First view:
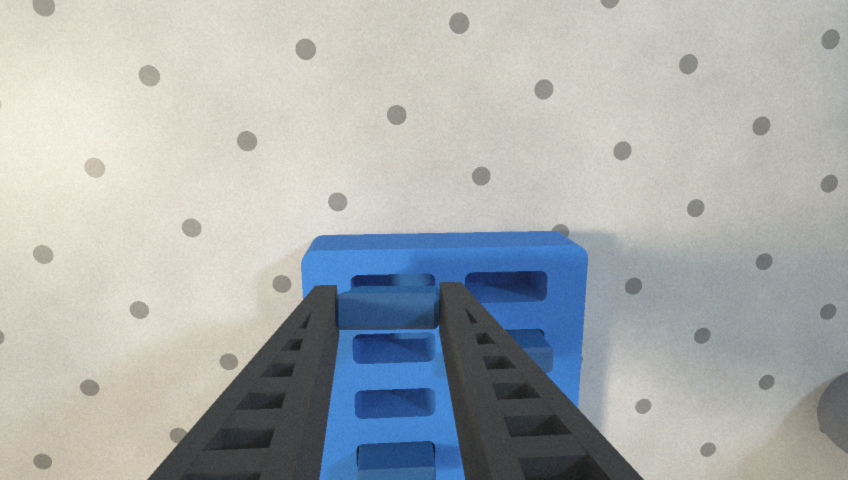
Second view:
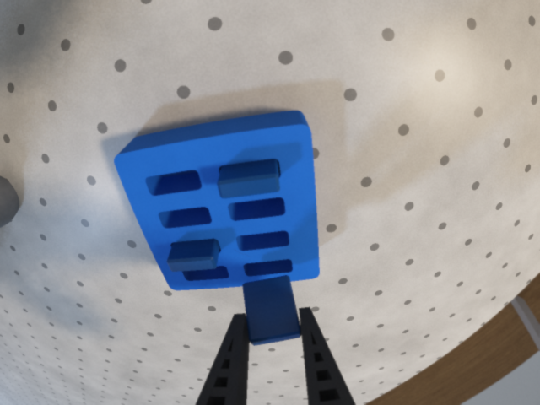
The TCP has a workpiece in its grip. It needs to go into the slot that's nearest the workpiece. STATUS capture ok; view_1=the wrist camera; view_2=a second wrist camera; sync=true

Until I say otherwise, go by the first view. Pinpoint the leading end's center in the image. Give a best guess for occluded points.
(397, 300)

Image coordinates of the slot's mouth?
(393, 290)

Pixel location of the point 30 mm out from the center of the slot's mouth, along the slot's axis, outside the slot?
(395, 336)

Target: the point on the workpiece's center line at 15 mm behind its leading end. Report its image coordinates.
(391, 306)

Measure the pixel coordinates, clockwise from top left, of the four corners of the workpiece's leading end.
(359, 289), (435, 289), (435, 310), (360, 310)

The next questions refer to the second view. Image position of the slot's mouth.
(268, 268)

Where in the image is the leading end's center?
(266, 281)

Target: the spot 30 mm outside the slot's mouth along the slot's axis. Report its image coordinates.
(269, 323)

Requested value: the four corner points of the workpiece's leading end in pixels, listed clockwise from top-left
(244, 282), (286, 274), (287, 280), (246, 288)

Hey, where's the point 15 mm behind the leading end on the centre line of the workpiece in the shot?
(271, 313)

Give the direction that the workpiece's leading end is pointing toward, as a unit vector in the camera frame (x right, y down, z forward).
[-0.15, -0.71, 0.69]

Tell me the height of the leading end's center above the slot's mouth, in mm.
8.1 mm

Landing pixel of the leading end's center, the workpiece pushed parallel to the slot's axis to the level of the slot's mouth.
(266, 268)

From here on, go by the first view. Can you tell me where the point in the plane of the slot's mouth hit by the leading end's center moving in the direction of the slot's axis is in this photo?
(397, 289)

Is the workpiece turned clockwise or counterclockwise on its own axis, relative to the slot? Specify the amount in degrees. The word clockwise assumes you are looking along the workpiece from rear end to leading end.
0 degrees

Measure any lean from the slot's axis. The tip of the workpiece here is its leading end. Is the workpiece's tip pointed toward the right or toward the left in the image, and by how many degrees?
Toward the right, 5°

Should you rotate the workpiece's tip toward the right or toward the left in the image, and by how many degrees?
Toward the left, 5°

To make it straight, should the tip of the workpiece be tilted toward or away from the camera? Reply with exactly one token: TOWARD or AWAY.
TOWARD

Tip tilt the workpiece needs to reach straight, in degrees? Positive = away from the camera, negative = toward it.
-15°

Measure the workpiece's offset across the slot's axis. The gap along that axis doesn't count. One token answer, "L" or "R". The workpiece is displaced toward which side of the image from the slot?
R
